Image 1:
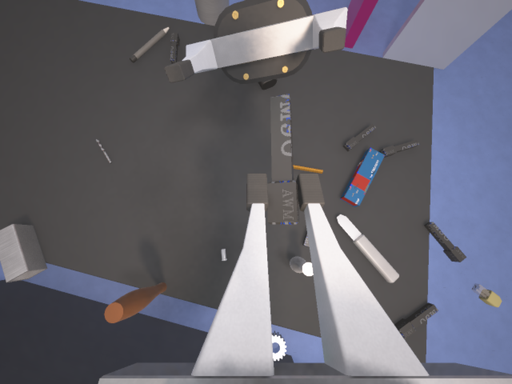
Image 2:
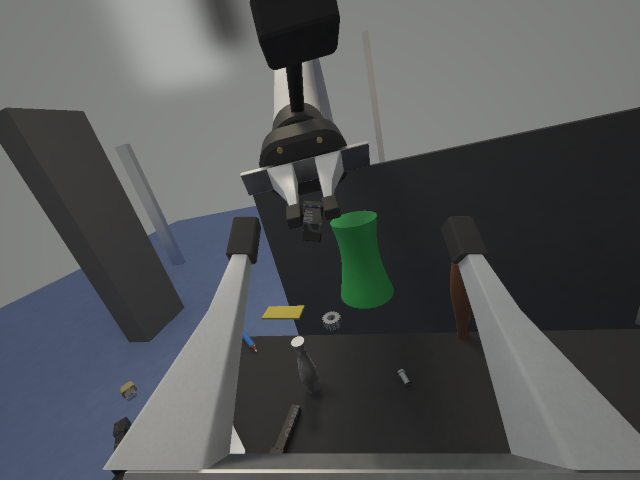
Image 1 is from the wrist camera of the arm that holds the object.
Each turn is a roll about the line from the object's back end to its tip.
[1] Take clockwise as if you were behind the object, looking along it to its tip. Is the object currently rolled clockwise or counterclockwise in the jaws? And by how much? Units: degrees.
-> Counterclockwise, 18 deg
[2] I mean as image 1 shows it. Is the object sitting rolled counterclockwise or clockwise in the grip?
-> Counterclockwise
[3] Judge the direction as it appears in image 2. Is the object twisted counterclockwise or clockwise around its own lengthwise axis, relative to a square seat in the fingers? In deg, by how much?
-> Clockwise, 18 deg
